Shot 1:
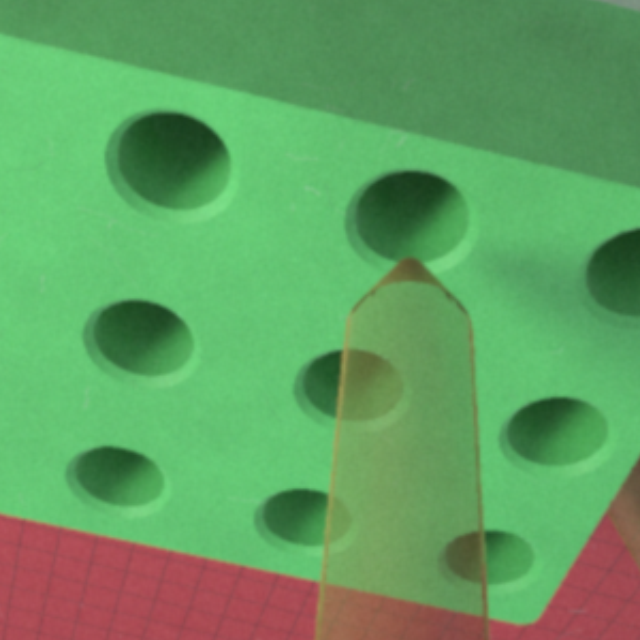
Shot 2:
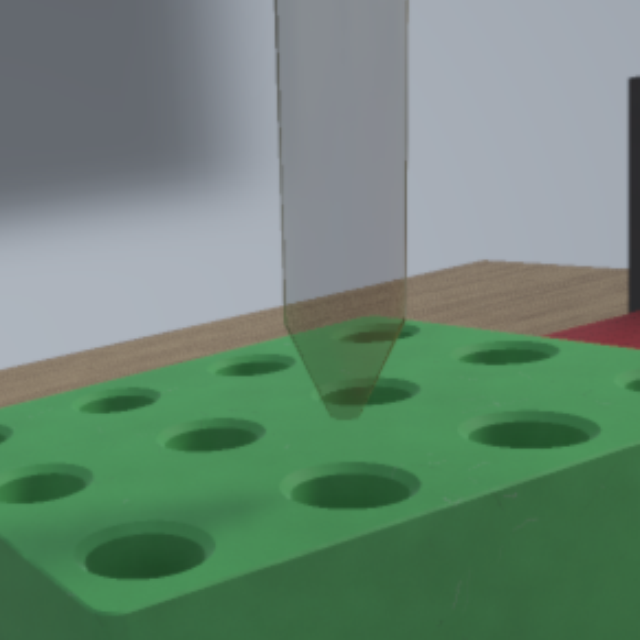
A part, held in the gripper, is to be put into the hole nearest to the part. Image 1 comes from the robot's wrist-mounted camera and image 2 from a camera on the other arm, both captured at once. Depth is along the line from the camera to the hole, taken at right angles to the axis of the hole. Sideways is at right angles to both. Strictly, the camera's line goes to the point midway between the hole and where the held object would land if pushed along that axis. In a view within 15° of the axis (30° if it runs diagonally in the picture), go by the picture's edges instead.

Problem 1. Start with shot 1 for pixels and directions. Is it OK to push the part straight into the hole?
Not yet. Swing the part's rear end 4 degrees farther from the camera, pivoting on its tip. Then slide it straight in.
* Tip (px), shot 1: (410, 269)
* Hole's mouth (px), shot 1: (411, 224)
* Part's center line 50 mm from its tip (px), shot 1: (406, 452)
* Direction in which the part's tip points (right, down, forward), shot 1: [0.09, -0.58, 0.81]
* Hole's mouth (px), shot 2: (348, 484)
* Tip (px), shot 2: (344, 415)
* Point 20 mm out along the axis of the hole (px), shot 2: (341, 392)
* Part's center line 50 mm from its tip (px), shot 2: (341, 166)
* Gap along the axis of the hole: 15.0 mm
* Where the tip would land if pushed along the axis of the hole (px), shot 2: (349, 484)
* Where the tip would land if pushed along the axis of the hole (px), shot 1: (411, 223)
